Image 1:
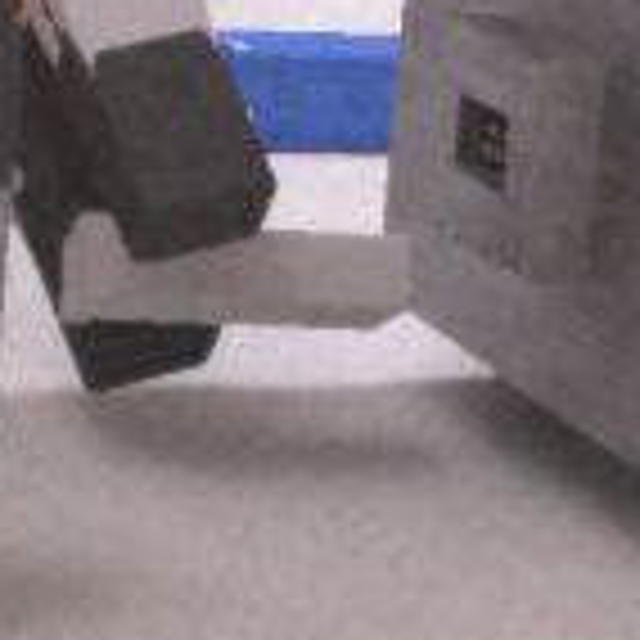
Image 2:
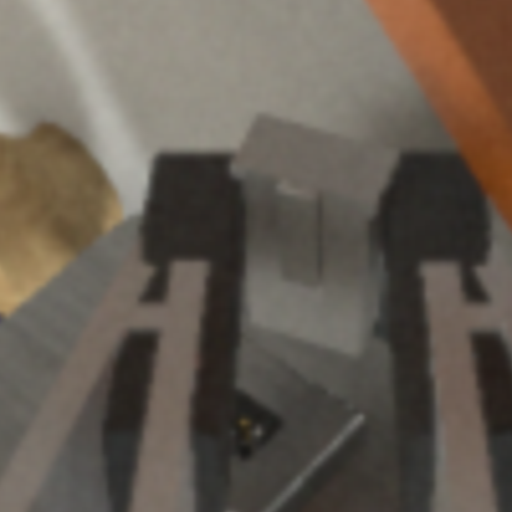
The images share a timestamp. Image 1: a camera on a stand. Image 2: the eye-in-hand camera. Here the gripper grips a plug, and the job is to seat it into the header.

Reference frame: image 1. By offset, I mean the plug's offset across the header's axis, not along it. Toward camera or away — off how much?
5.0 mm away from the camera.
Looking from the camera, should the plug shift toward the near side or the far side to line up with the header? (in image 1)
Near side
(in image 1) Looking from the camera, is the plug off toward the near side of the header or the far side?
Far side
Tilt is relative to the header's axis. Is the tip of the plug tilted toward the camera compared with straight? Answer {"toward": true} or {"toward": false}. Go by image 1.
{"toward": true}
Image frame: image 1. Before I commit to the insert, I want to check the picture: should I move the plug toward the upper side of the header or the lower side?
Move it toward the upper side in the picture.
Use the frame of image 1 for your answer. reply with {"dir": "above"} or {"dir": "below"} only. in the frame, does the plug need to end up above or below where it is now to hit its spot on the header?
{"dir": "above"}
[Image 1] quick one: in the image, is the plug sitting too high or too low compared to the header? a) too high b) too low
b
